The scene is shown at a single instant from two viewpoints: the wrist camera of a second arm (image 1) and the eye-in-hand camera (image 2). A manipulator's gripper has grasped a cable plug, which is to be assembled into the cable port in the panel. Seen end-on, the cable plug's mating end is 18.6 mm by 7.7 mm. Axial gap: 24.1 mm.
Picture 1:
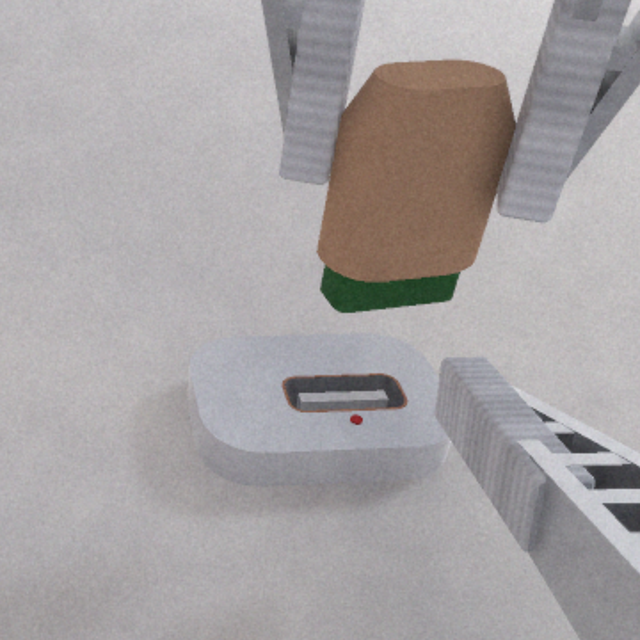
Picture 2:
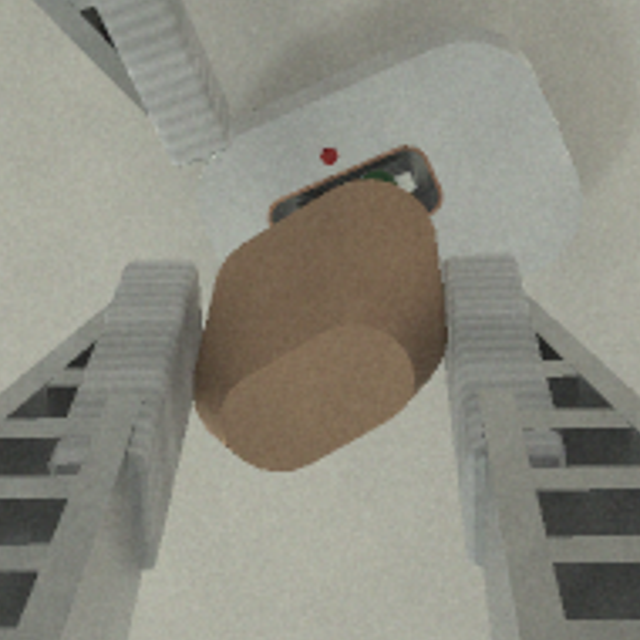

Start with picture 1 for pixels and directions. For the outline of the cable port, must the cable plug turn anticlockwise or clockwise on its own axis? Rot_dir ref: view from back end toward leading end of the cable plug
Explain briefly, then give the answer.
Across its leading end, its midline runs from (326, 300) to (443, 287)
Matched to the cable port, that would run from (323, 295) to (447, 292)
So it's rolled about 8° anticlockwise
=> clockwise
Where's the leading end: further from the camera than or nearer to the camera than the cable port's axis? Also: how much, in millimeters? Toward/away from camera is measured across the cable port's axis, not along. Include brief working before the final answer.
Picture 1: leading end at (385, 293), cable port at (344, 392)
Picture 2: leading end at (326, 241), cable port at (354, 207)
Let g be the gap along the axis, d the offset away from picture 1's camera, and s the offset to the right in picture 1
s ≈ 2.6 mm
In picture 1 it looks 15.3 mm out along the axis: 0.79 g + 0.62 d - 0.01 s = 15.3
In picture 2 it looks 3.4 mm out along the axis: 0.37 g + 0.93 d + 0.02 s = 3.4
Solving: g = 24.1 mm, d = -6.0 mm
=> nearer, 6.0 mm
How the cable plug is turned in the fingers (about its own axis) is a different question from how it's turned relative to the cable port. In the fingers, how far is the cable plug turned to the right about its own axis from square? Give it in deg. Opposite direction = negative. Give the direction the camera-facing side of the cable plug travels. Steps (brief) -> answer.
Across its leading end, its midline runs from (326, 300) to (443, 287)
Square in the fingers, that would run from (321, 281) to (452, 306)
So it's rolled about 32° to the right
=> 32
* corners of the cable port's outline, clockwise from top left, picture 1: (282, 378), (392, 375), (408, 407), (293, 411)
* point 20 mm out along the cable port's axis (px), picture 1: (367, 292)
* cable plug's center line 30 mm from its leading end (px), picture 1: (436, 89)
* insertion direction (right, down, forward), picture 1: [-0.03, 0.78, 0.62]
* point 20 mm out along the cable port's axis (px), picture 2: (353, 278)
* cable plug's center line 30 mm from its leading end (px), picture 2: (316, 388)
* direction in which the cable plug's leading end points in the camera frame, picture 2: [0.01, -0.41, 0.91]
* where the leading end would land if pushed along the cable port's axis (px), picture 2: (331, 159)
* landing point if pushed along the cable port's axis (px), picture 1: (355, 418)
